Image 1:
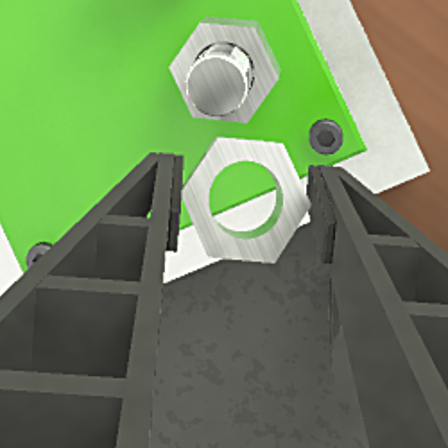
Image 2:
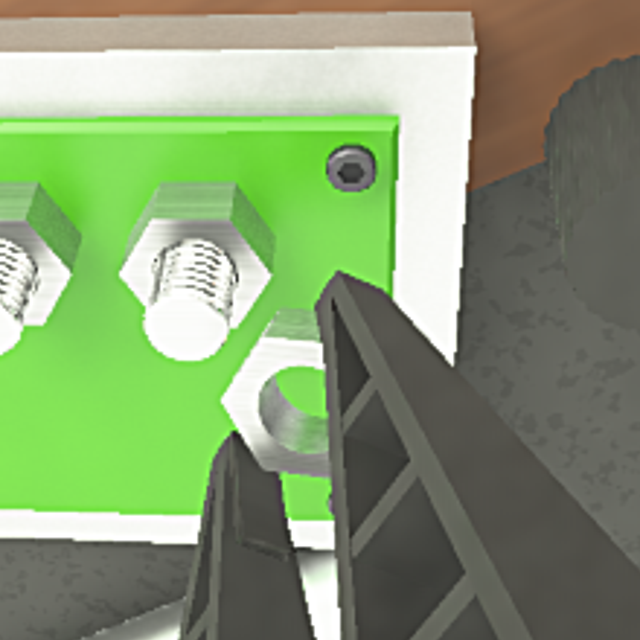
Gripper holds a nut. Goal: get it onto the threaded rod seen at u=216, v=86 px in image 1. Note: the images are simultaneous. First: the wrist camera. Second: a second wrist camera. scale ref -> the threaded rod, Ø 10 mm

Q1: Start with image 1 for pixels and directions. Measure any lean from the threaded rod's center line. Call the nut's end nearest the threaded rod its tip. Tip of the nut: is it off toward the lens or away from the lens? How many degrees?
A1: Away from the lens, 16.8°

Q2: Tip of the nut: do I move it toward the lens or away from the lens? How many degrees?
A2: Toward the lens, 16.8°

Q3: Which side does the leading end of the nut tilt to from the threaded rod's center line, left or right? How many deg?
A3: left, 3.5°

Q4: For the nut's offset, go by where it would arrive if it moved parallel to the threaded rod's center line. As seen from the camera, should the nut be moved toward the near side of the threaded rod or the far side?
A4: near

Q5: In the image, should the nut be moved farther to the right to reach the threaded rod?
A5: No

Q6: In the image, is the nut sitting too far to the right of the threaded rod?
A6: Yes
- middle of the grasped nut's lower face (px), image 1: (241, 194)
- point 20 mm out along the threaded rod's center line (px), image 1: (198, 119)
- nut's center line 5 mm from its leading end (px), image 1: (244, 197)
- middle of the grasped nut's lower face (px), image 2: (321, 375)
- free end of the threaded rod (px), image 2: (185, 329)
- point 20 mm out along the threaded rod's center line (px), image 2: (164, 451)
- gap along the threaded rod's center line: 4.5 mm
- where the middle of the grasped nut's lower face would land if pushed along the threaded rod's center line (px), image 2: (322, 349)
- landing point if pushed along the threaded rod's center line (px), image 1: (244, 184)
